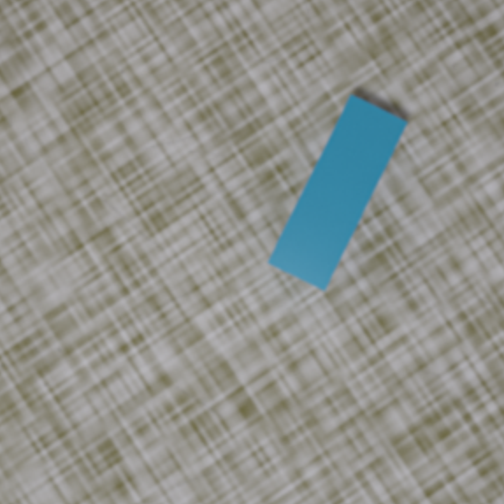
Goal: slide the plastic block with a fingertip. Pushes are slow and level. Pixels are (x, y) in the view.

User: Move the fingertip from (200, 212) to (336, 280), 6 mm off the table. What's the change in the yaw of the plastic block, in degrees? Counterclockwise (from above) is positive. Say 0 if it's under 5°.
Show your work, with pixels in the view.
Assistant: In the view, it goes mostly right.
The center of mass is at (337, 193).
The push's line passes below the center of mass.
Pushing right, below the center of mass, turns it counterclockwise.
Answer: 43
